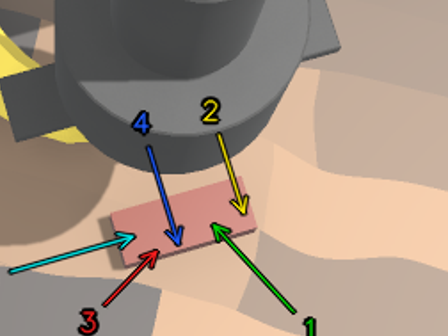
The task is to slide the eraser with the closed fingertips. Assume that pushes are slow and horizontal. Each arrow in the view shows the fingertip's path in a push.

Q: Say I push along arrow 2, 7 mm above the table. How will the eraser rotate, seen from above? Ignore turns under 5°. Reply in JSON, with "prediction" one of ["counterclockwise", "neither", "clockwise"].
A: {"prediction": "clockwise"}
